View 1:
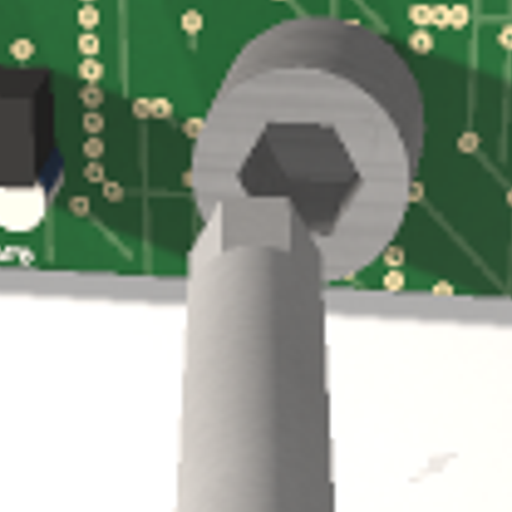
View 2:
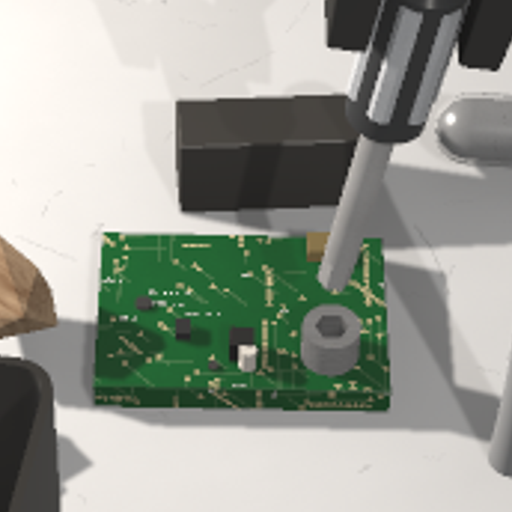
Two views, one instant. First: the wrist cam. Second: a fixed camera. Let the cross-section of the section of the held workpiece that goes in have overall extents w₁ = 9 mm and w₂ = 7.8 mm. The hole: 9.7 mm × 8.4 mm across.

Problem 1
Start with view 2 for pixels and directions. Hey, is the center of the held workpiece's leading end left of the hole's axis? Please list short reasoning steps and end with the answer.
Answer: Leading end at [332, 281], hole at [331, 326]
Gap along the axis ≈ 17.1 mm
Pushed straight in, it lands at [329, 322]
Its miss has a component of 3.1 px left
Scale that way ≈ 3.57 px/mm
Offset = 3.1 / 3.57 = 0.9 mm
So: Yes
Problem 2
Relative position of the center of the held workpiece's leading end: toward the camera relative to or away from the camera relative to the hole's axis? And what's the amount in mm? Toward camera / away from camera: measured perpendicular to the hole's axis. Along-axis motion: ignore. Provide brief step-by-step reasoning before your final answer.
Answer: View 2: leading end at [332, 281], hole at [331, 326]
View 1: leading end at [255, 250], hole at [300, 179]
Let g be the gap along the axis, d the offset away from view 2's camera, and s the offset to the right in view 2
s ≈ -0.9 mm
In view 2 it looks 12.4 mm out along the axis: 0.67 g + 0.75 d = 12.4
In view 1 it looks 5.4 mm out along the axis: 0.37 g - 0.9 d - 0.23 s = 5.4
Solving: g = 17.1 mm, d = 1.3 mm
So: 1.3 mm away
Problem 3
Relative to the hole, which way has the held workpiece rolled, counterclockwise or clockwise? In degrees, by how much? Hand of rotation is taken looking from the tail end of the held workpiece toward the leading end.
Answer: 0°
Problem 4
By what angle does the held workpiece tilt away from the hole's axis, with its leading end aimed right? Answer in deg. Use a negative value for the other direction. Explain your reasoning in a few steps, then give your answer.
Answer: Leading end at [332, 281]
50 mm back along its center line: [373, 150]
If it were straight, that would be at [344, 148]
The difference has a component of 29.5 px right
At about 3.91 px/mm, that's 29.5 / 3.91 = 7.5 mm
Its tail end leans asin(7.5 / 50) = 9° that way, so its leading end points left
So: -9
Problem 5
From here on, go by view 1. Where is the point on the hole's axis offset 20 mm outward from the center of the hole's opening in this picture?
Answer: [260, 287]
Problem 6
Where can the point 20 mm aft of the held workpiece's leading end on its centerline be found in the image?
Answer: [255, 378]
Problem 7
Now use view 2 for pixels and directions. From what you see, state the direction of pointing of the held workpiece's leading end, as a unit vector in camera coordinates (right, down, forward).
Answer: [-0.18, 0.63, 0.76]
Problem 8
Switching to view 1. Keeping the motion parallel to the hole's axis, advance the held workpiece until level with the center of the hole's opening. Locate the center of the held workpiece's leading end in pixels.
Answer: [290, 160]
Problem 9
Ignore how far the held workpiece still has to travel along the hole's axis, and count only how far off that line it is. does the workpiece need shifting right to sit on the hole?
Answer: yes
